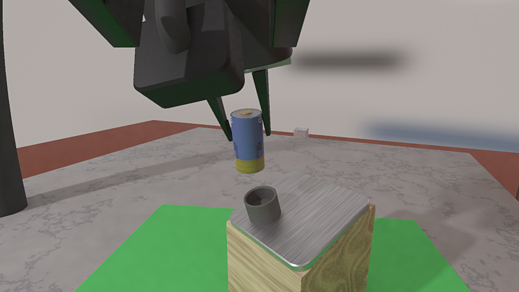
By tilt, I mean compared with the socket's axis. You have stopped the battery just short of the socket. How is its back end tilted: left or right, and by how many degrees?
Right, 10°
